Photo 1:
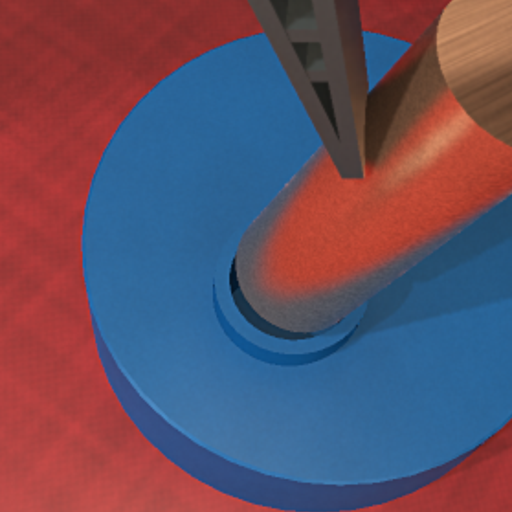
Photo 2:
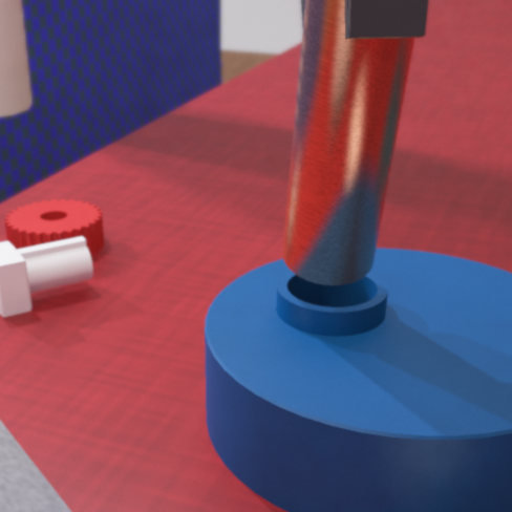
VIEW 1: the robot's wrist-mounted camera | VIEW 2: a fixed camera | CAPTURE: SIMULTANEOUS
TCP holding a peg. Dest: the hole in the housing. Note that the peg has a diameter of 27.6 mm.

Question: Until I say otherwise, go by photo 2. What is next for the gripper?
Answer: Tilt the peg's rear end 3° to the left and 14° away from the viewer, pivoting on its tip. Shift the peg 2 mm to the right and 1 mm away from the viewer. Then slide it straight in.
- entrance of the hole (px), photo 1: x=294, y=278
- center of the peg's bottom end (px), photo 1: x=300, y=267
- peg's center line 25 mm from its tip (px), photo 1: x=348, y=224
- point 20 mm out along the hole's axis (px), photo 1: x=306, y=241
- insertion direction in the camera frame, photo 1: [-0.27, 0.51, 0.82]
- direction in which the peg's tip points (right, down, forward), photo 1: [-0.50, 0.45, 0.74]
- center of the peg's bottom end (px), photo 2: x=327, y=255
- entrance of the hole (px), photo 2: x=332, y=286
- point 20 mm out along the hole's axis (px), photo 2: x=335, y=226
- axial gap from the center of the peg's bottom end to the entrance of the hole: 11 mm
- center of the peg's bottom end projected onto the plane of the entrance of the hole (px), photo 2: x=326, y=287
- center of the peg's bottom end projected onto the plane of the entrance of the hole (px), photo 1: x=294, y=286
